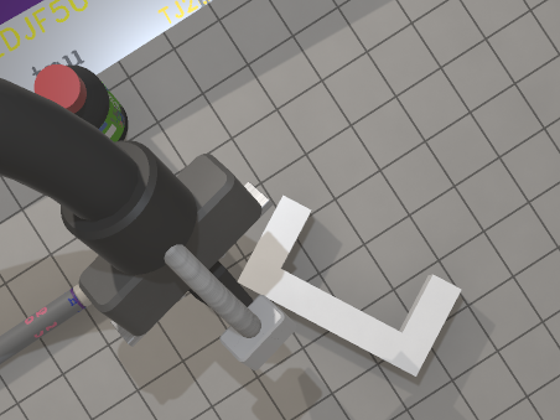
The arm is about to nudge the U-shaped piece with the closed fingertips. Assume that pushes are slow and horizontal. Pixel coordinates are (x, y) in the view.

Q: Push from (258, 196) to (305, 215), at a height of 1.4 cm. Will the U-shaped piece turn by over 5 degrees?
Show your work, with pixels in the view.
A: In the view, it goes mostly right.
The center of mass is at (342, 297).
The push's line passes above the center of mass.
Pushing right, above the center of mass, turns it clockwise.
Answer: Yes
